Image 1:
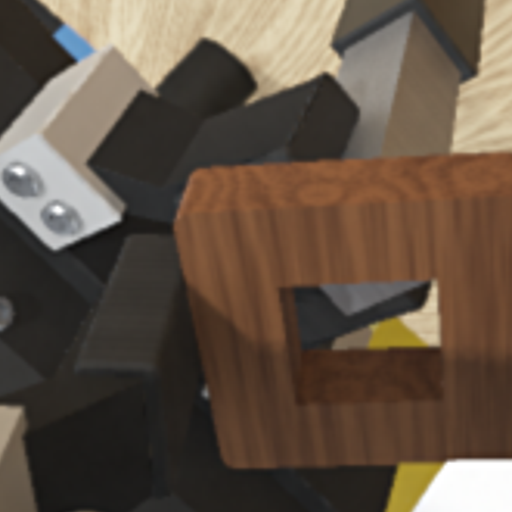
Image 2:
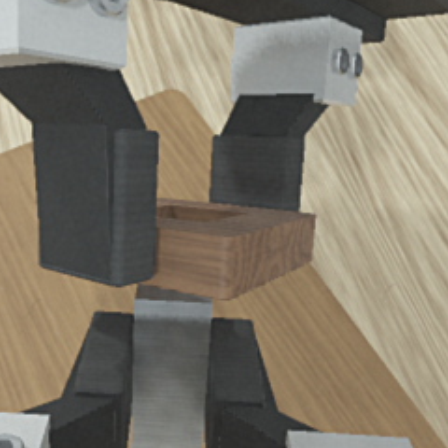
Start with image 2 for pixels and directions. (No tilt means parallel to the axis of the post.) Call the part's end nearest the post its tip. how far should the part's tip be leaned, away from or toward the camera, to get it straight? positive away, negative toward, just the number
+9°

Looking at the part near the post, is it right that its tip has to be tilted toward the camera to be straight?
No

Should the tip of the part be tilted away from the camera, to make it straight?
Yes

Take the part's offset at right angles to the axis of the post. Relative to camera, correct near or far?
Near

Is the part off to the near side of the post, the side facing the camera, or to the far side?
far

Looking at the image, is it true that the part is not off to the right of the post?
No

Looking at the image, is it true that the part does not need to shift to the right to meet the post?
Yes
